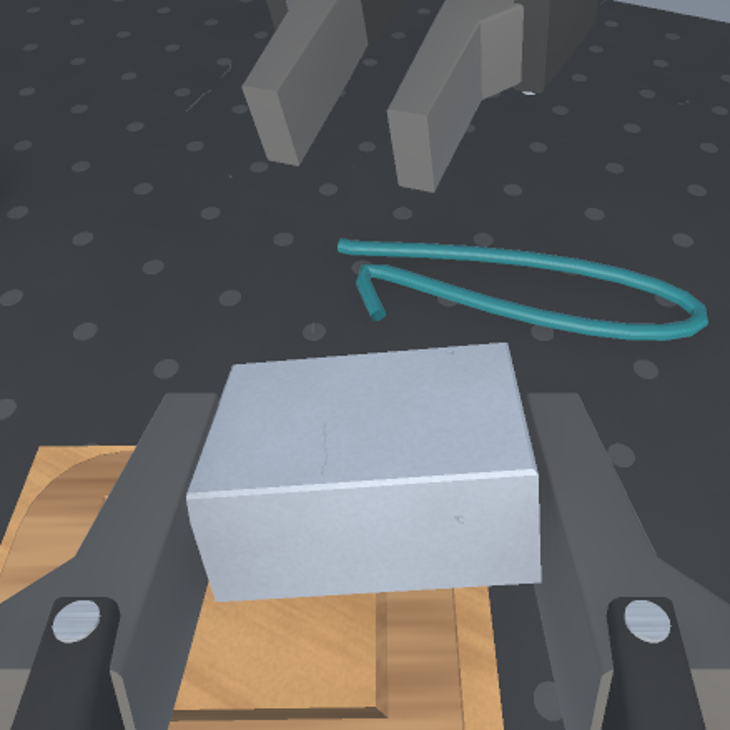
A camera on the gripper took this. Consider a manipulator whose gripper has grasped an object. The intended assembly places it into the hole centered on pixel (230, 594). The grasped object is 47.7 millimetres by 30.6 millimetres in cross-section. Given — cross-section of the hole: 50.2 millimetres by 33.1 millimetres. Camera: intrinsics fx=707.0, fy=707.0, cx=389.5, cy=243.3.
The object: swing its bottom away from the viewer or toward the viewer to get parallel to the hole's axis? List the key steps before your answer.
If it were straight, the object would be seen about 26° from end-on
It's seen about 44° from end-on
Its top leans 44 - 26 = 18° away from the viewer, so its bottom points toward the viewer
=> Away

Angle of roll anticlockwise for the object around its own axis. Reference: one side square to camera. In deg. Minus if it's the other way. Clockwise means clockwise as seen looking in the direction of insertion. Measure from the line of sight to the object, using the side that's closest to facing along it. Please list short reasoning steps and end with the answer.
Across its bottom, its midline runs from [241, 522] to [521, 503]
Square to the camera, that would run from [238, 540] to [516, 487]
So it's rolled about 9° clockwise
=> -9

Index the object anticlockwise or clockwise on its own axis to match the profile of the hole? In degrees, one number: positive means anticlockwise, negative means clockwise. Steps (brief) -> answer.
Across its bottom, its midline runs from [241, 522] to [521, 503]
Matched to the hole, that would run from [241, 524] to [521, 501]
So it's rolled about 1° clockwise
=> 1
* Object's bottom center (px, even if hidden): [379, 513]
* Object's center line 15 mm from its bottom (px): [368, 443]
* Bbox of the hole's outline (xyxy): [52, 502, 375, 708]
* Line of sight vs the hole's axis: 23°
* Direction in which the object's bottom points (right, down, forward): [0.11, 0.90, 0.43]
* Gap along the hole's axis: 15.8 mm
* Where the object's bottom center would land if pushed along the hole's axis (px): [380, 554]
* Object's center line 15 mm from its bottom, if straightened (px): [379, 466]
